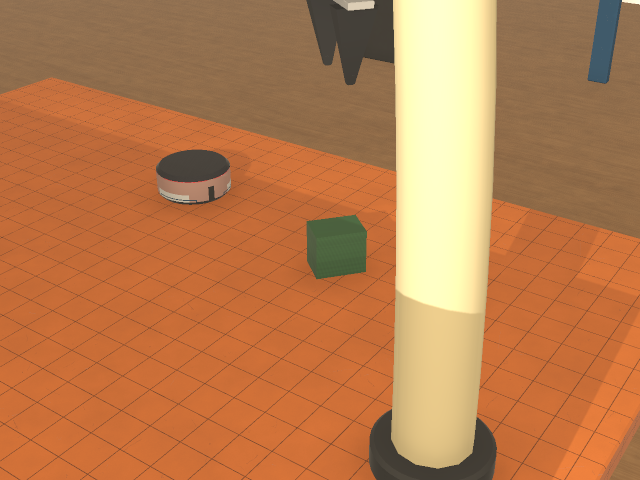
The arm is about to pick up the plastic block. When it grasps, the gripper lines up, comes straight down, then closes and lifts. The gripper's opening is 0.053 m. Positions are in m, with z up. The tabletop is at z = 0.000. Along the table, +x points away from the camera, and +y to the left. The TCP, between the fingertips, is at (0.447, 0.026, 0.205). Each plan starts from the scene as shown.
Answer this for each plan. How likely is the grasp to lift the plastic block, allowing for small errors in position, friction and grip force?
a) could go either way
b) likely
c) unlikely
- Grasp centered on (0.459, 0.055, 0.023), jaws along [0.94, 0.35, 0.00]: a
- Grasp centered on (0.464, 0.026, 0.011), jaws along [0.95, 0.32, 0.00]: b
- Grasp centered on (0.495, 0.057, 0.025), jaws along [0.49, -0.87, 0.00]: c
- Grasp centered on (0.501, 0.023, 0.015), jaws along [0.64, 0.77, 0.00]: c
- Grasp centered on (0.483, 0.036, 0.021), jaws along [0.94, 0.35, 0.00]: c
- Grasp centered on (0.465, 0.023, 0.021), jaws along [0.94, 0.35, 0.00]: b
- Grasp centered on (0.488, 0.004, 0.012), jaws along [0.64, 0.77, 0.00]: c
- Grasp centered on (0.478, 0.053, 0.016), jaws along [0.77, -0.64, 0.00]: c
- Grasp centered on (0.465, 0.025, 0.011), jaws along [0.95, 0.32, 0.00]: b
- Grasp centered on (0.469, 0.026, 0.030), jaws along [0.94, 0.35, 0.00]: b
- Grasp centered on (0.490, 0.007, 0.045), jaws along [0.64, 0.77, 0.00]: c
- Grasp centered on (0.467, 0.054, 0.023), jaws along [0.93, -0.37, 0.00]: c
